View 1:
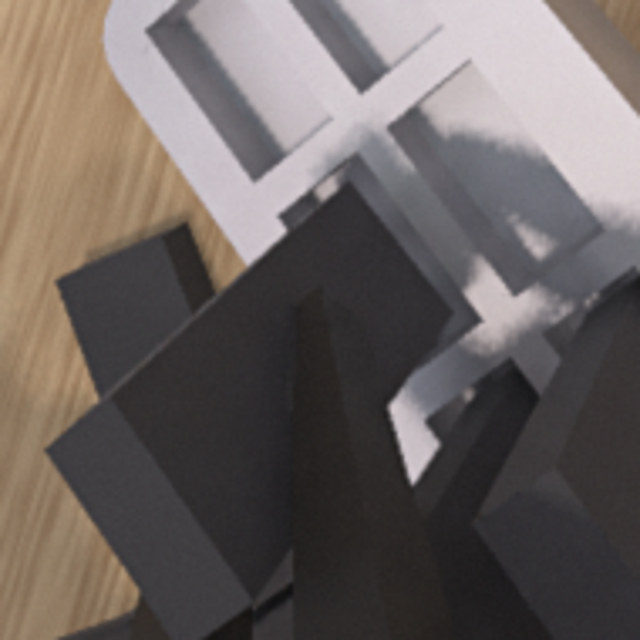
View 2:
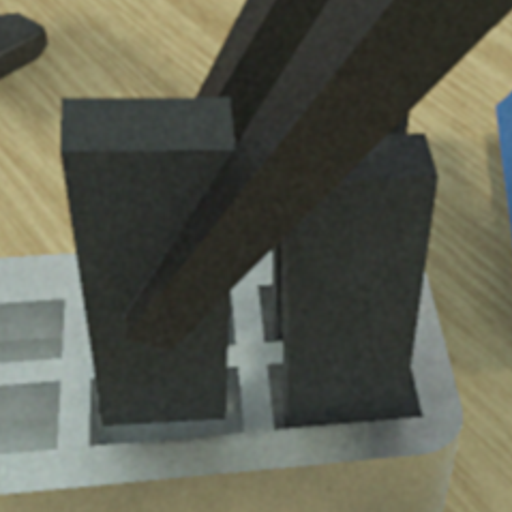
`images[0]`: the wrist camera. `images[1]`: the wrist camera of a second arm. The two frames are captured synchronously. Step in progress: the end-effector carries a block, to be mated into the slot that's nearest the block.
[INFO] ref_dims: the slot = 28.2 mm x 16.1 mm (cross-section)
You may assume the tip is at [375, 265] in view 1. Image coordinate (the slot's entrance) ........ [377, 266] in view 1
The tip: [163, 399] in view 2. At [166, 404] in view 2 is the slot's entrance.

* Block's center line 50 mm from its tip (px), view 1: [222, 436]
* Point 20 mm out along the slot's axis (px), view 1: [330, 308]
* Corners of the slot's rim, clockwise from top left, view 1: [276, 215], [356, 150], [484, 321], [398, 385]
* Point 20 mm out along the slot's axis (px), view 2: [155, 334]
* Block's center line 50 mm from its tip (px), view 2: [153, 213]
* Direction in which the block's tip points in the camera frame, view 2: [-0.12, 0.58, 0.81]
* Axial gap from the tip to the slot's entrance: 1.3 mm
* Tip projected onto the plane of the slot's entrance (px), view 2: [164, 403]
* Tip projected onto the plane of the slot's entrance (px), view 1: [377, 263]
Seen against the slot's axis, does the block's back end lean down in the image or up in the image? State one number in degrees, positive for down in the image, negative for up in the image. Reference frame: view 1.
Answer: +6.0
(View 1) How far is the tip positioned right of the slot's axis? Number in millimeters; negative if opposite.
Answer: +0.1
